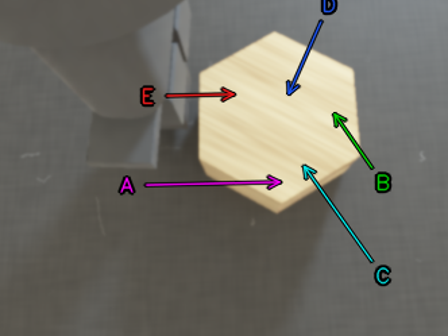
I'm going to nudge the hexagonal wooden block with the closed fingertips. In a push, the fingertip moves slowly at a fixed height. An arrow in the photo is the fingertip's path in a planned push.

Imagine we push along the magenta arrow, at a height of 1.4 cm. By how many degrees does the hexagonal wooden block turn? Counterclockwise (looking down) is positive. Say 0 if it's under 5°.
30
